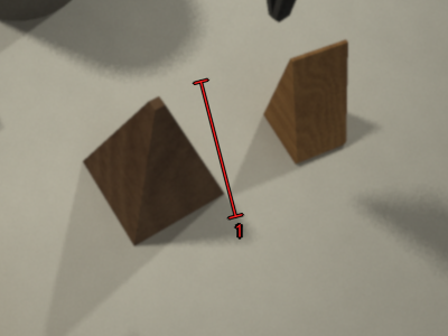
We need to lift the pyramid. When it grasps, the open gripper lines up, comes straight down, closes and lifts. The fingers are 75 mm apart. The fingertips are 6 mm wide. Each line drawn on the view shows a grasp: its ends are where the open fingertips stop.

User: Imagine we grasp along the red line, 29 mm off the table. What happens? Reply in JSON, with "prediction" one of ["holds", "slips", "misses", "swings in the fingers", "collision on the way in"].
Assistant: {"prediction": "misses"}
